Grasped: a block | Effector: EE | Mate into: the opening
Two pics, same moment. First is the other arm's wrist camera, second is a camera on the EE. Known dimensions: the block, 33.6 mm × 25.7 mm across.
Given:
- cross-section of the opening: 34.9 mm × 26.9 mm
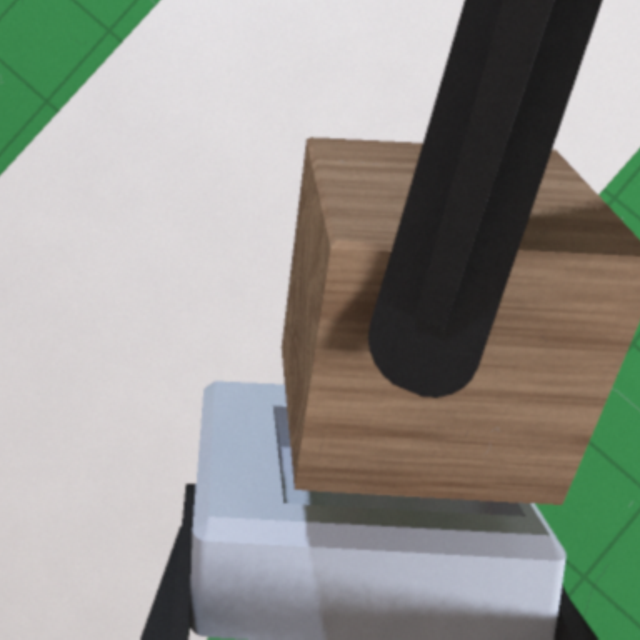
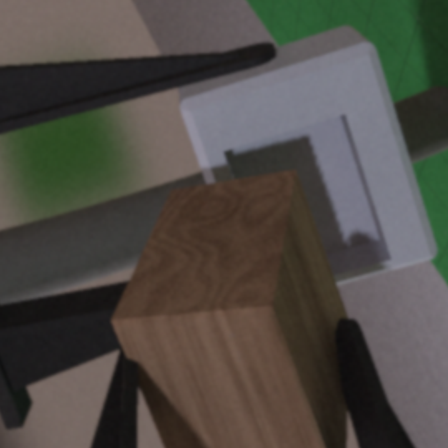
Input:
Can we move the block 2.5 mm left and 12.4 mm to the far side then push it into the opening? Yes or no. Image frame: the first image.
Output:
No. Swing the block's back end 6° left and 16° to the far side, pivoting on its leading end. Then make that move, and push it straight in.

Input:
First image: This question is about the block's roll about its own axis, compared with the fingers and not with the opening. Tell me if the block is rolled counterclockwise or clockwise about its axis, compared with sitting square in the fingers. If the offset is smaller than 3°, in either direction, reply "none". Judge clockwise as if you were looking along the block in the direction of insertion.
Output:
counterclockwise

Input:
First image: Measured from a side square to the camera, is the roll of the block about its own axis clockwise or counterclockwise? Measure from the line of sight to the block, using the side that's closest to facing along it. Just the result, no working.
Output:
counterclockwise
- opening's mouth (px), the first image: (384, 454)
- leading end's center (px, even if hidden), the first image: (404, 420)
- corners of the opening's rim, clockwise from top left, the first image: (272, 405), (464, 415), (526, 516), (283, 503)
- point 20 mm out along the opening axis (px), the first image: (394, 340)
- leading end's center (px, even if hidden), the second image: (259, 253)
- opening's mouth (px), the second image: (307, 205)
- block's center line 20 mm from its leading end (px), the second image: (243, 325)
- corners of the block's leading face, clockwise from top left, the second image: (175, 190), (294, 170), (346, 317), (228, 327)
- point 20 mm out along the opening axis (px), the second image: (330, 257)
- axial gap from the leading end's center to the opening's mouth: 13.7 mm
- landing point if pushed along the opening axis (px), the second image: (250, 218)
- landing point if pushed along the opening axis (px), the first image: (396, 505)
